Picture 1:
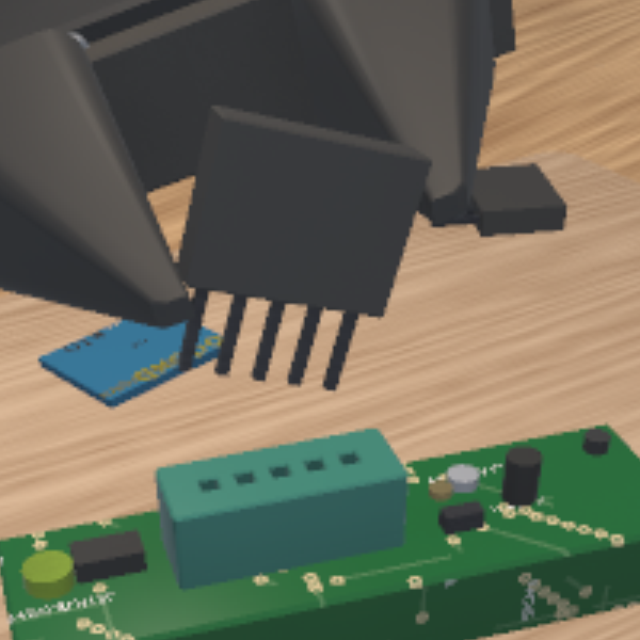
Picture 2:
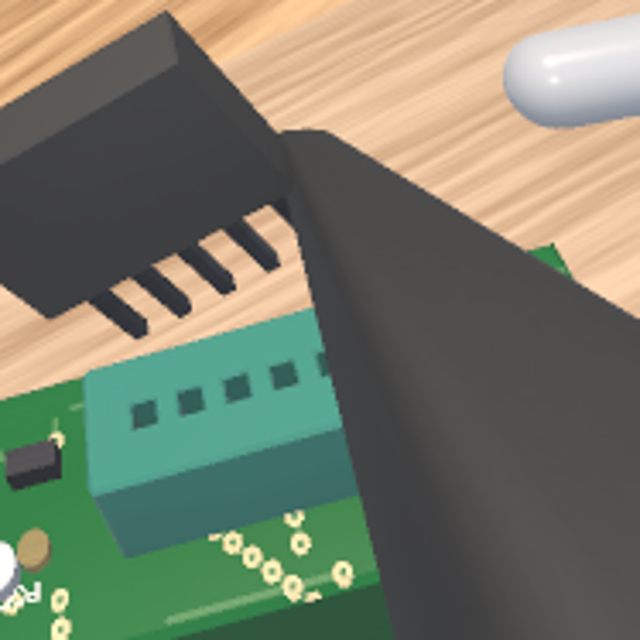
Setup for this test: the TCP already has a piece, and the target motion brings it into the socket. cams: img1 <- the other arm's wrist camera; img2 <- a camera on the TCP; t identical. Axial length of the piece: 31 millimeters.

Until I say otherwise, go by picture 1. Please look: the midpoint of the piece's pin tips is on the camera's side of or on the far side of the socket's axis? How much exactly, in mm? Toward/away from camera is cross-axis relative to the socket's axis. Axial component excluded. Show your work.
Picture 1: lower end at [257, 378], socket at [280, 470]
Picture 2: lower end at [228, 285], socket at [236, 386]
Let g be the gap along the axis, d the offset away from picture 1's camera, and s the offset to the right in picture 1
s ≈ -2.6 mm
In picture 1 it looks 12.0 mm out along the axis: 0.83 g + 0.56 d + 0.01 s = 12.0
In picture 2 it looks 8.0 mm out along the axis: 0.55 g - 0.76 d + 0.34 s = 8.0
Solving: g = 15.0 mm, d = -0.8 mm
=> camera's side, 0.8 mm
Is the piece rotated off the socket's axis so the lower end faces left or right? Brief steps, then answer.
Lower end at [257, 378]
30 mm back along its center line: [320, 143]
If it were straight, that would be at [249, 147]
The difference has a component of 72.7 px right
At about 8.62 px/mm, that's 72.7 / 8.62 = 8.4 mm
Its top leans asin(8.4 / 30) = 16° that way, so its lower end points left
=> left
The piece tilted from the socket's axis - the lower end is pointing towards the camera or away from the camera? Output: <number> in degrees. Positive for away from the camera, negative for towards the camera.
-9
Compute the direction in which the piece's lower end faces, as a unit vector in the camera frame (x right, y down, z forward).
[-0.23, 0.83, 0.51]
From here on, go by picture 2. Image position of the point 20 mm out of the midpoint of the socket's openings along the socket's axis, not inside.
[189, 261]
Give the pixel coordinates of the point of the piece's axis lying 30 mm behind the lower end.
[45, 119]
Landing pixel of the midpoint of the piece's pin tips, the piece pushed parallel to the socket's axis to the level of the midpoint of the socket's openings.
[261, 378]
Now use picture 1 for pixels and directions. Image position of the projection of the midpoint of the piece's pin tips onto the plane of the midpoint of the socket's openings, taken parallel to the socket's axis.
[261, 474]
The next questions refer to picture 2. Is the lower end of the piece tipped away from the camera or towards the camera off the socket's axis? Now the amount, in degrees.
away, 2 degrees
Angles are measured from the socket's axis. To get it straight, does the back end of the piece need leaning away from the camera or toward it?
Away from the camera
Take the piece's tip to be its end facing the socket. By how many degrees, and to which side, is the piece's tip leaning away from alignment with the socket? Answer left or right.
19 degrees, right
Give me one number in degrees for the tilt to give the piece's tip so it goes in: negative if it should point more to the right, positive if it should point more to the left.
+19°
